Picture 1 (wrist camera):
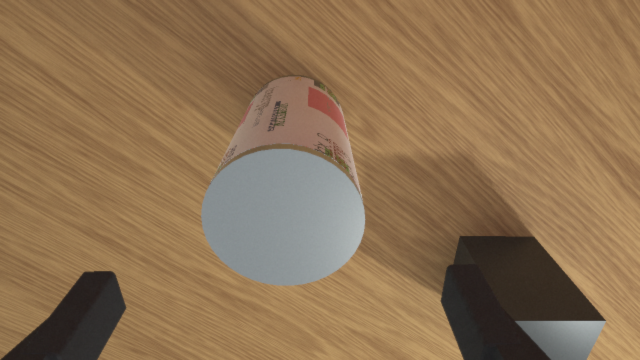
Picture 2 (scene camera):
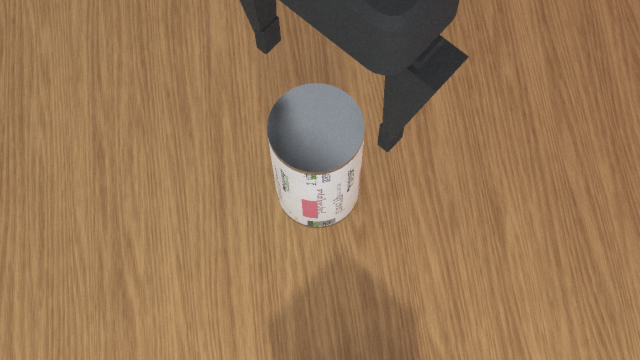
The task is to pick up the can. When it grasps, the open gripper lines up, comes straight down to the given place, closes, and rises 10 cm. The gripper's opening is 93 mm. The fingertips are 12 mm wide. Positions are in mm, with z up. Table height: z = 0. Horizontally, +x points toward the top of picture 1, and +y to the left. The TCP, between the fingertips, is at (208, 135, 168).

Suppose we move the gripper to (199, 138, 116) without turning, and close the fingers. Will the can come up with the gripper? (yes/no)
yes
